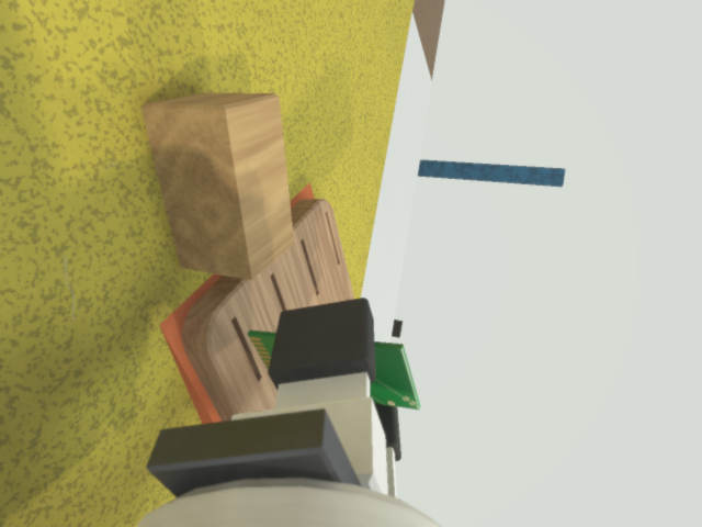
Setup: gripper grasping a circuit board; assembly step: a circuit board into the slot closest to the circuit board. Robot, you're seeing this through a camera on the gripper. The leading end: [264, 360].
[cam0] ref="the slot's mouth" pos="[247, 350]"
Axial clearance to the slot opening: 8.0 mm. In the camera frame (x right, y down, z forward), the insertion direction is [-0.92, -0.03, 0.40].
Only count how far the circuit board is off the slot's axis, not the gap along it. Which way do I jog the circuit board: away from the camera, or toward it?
away
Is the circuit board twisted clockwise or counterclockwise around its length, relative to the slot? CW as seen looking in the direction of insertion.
counterclockwise
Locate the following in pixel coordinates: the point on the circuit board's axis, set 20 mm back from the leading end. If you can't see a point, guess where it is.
[321, 367]
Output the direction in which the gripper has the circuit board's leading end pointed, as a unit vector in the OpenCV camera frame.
[-0.91, -0.01, 0.42]
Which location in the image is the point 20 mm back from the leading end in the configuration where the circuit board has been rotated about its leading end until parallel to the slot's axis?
[322, 369]
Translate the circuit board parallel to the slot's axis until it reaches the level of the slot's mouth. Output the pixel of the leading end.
[243, 357]
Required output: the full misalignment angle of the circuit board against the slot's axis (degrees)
1.6
